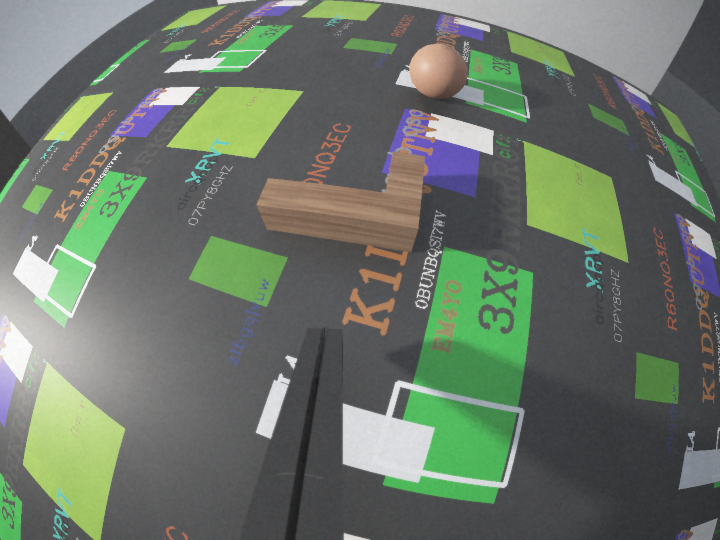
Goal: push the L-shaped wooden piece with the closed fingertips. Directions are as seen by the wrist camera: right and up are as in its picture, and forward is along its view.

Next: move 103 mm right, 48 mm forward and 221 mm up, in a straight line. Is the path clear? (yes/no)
yes

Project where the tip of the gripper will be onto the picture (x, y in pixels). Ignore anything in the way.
[474, 21]
